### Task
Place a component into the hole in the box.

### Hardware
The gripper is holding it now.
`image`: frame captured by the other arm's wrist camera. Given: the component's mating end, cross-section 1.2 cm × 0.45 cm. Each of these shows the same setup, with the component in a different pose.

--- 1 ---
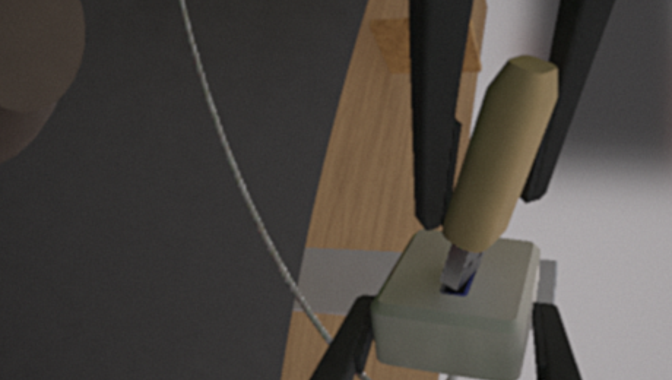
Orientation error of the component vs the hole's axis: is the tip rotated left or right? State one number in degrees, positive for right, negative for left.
-15.1
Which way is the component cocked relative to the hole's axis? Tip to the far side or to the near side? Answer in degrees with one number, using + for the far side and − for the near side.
3.9
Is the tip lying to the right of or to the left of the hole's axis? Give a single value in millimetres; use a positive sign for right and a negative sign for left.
0
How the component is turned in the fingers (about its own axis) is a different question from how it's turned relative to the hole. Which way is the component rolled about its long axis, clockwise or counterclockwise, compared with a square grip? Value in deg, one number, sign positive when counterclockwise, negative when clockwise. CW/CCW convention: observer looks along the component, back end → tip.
30.3
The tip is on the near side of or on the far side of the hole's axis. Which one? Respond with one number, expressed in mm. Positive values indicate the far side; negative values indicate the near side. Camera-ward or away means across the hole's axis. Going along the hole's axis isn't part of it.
0
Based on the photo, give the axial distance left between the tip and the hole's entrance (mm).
1 mm

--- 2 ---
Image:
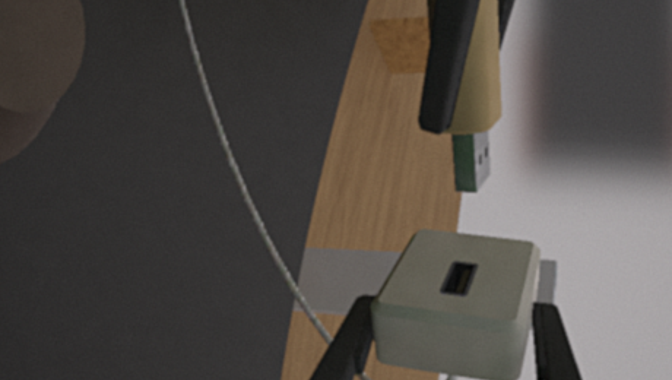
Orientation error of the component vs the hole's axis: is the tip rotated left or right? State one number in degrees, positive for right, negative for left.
4.1
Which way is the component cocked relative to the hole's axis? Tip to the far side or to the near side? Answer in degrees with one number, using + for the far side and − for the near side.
-6.4
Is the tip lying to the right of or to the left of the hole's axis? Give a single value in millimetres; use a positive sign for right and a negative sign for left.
3
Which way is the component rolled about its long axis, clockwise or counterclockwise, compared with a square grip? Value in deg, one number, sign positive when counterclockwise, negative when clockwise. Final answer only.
3.8
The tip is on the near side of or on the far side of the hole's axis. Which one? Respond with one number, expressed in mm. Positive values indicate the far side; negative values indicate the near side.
-4
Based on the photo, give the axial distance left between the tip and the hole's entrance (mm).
25 mm

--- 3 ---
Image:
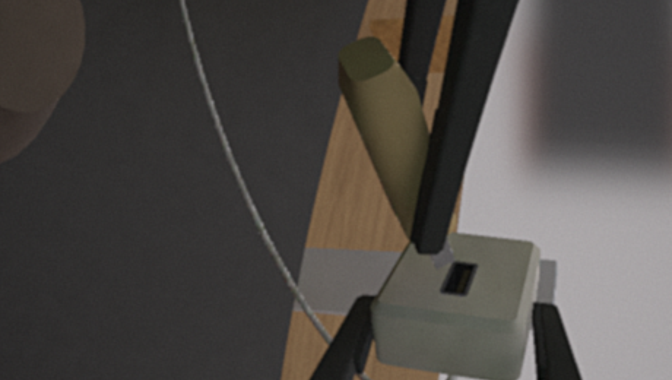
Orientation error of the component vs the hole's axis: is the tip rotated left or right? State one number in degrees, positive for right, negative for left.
11.6
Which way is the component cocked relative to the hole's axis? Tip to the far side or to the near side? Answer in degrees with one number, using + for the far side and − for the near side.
23.1
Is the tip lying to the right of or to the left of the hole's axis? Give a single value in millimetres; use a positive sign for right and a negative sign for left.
-5
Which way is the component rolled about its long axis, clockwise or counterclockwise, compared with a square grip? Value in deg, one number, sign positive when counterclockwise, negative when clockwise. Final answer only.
1.8
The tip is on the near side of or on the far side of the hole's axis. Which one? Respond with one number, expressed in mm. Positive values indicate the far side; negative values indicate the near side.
0
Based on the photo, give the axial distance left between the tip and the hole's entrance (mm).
9 mm

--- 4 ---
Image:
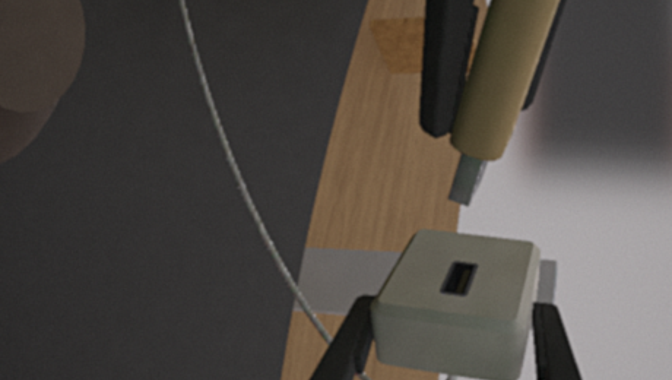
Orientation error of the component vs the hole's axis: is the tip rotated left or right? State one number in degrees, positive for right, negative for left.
-14.1
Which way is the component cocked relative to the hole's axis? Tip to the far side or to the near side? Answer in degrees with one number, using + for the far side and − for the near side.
7.2
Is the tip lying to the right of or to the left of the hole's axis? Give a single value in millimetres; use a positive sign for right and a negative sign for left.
1
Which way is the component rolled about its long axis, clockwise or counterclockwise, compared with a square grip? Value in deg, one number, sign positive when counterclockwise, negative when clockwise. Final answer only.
28.9
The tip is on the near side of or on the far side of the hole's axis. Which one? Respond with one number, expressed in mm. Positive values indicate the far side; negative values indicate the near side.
-1
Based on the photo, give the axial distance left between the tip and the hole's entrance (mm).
22 mm

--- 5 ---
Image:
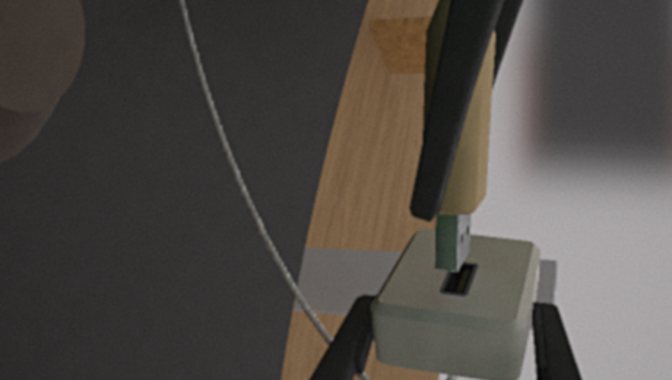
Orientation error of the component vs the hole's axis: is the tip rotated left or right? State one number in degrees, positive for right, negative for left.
-1.8
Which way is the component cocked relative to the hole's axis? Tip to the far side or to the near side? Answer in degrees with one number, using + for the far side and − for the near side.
-10.2
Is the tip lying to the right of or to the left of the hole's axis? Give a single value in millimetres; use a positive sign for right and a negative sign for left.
-1
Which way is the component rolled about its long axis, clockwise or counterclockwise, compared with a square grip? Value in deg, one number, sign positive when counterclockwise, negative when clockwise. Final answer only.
0.0
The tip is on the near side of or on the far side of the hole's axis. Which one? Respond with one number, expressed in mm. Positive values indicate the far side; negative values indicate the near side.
-11
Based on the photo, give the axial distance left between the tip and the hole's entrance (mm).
11 mm

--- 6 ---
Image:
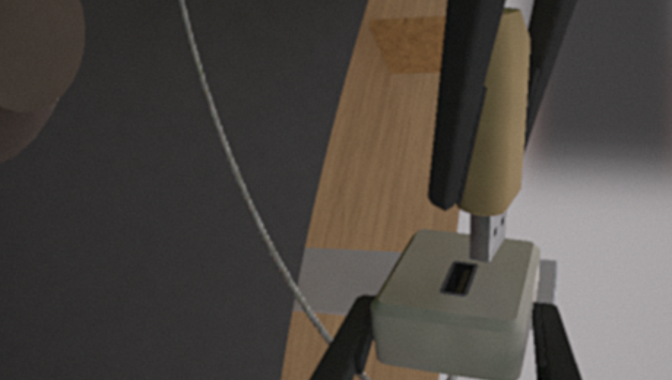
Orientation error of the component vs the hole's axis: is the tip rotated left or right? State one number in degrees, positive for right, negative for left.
0.0
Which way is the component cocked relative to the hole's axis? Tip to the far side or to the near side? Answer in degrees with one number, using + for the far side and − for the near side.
0.0
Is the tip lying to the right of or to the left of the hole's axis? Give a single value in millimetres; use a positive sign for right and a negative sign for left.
6
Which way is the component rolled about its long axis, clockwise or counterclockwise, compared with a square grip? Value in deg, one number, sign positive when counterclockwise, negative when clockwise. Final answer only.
13.4
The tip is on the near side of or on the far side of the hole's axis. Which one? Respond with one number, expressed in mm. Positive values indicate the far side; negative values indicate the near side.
-1
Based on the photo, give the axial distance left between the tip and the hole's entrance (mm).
9 mm

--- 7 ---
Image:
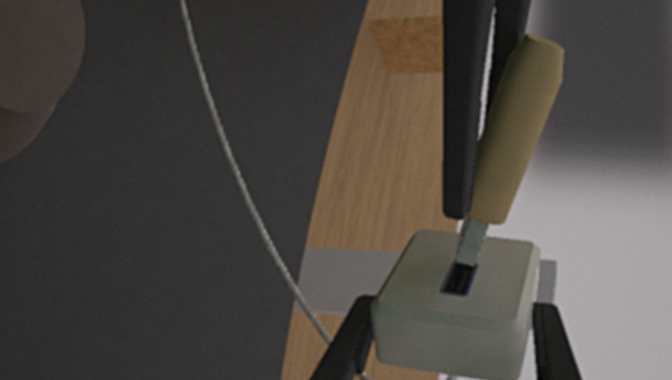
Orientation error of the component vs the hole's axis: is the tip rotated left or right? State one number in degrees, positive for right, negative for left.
-17.5
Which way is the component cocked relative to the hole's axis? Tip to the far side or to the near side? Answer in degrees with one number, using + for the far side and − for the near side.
-2.1
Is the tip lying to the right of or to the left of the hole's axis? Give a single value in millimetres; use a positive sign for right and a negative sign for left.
1
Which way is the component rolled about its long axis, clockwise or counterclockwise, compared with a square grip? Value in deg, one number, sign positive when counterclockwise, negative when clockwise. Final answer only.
13.6
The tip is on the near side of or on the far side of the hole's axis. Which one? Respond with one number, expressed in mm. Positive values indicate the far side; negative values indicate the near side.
4
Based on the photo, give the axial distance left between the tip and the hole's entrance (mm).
4 mm
